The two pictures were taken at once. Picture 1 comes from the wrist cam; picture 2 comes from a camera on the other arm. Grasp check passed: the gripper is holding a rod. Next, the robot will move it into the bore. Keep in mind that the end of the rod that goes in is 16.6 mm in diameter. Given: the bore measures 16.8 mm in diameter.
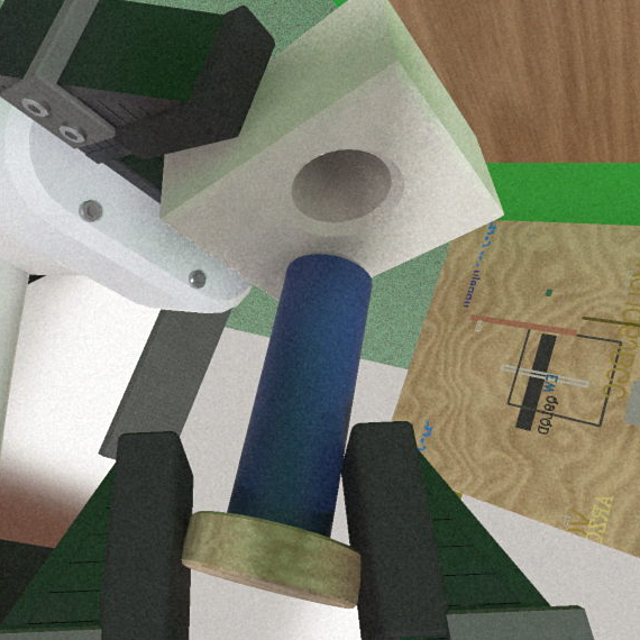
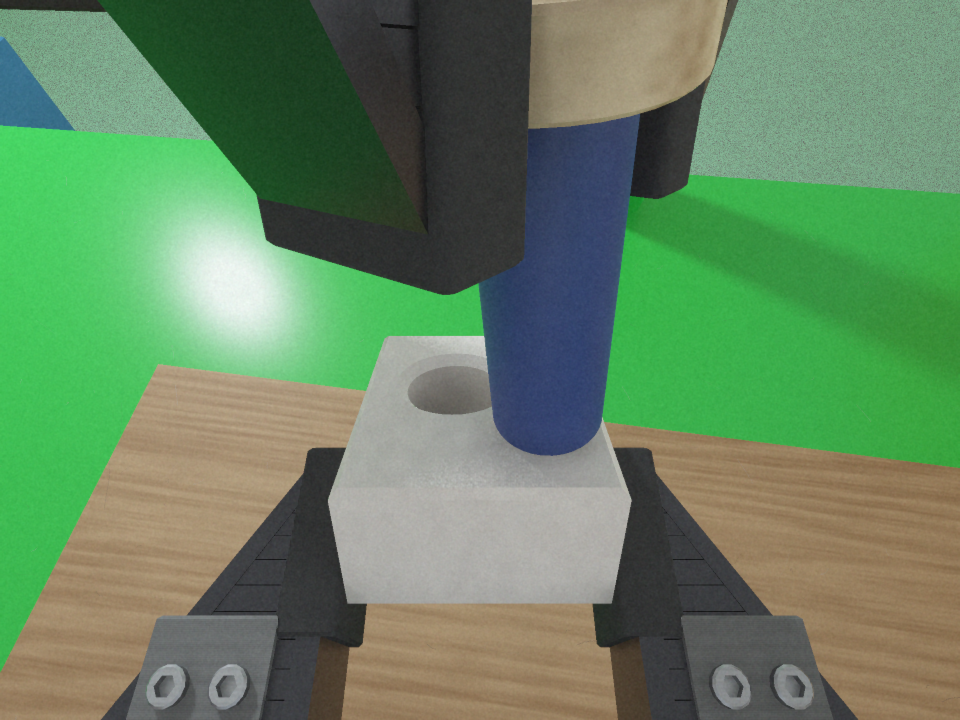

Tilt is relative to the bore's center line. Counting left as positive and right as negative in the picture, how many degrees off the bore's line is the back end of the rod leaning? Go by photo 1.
16°

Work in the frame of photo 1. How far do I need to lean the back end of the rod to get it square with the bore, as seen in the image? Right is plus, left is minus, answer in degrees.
16°
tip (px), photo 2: (546, 410)
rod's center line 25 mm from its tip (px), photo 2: (547, 276)
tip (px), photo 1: (328, 279)
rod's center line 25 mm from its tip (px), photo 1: (303, 400)
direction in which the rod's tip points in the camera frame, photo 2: [0.09, 0.71, 0.70]
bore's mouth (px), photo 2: (454, 381)
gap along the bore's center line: 2.7 mm

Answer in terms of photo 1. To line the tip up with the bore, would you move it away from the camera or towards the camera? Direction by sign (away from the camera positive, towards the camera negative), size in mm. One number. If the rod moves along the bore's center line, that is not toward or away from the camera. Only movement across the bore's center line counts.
-18.9

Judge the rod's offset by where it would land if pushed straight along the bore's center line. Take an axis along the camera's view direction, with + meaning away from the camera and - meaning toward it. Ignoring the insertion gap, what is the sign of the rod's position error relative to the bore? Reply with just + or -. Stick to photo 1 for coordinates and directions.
+
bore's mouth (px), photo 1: (342, 196)
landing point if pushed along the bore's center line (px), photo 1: (327, 268)
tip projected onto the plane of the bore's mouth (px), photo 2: (545, 424)

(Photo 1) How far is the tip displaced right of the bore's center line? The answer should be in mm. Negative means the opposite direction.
-4.4

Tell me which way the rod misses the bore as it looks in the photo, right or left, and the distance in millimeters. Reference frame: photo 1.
Left, 4.4 millimeters

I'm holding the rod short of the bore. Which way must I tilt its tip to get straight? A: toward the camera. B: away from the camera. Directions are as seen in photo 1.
B

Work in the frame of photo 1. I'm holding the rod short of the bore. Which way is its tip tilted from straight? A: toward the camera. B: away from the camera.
A

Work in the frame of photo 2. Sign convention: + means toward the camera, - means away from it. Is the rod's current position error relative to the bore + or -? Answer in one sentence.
The error is +.

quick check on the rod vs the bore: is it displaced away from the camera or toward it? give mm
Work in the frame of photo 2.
toward the camera, 12.1 mm

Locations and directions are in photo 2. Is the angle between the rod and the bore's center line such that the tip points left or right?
right

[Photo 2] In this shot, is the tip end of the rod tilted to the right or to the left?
It's tilted to the right.

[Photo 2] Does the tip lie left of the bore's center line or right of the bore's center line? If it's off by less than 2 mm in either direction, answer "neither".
right
